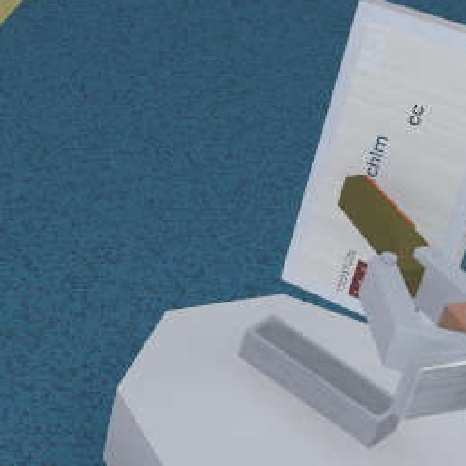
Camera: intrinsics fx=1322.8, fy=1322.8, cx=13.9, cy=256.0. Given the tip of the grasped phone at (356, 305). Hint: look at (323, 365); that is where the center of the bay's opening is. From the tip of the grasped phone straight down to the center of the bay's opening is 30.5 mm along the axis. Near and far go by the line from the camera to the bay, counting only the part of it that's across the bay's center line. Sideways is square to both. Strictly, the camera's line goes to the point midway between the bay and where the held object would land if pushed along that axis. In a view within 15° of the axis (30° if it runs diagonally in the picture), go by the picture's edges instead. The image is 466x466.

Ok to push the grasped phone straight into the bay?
Not yet. Swing the grasped phone's rear end 11 degrees toward the camera, pivoting on its tip. Twist it 8 degrees clockwise, as seen from its rear end. Shift the grasped phone 4.0 mm left and 2.8 mm away from the camera. Then slide it straight in.
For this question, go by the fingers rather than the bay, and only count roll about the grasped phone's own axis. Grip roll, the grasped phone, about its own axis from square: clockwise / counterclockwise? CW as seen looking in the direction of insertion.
Counterclockwise
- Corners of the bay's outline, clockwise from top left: (253, 330), (273, 318), (397, 402), (377, 416)
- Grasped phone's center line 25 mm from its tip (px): (377, 238)
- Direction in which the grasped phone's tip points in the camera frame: [-0.16, 0.89, 0.42]
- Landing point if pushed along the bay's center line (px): (333, 374)
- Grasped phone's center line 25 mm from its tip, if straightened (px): (377, 245)
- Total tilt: 11 degrees
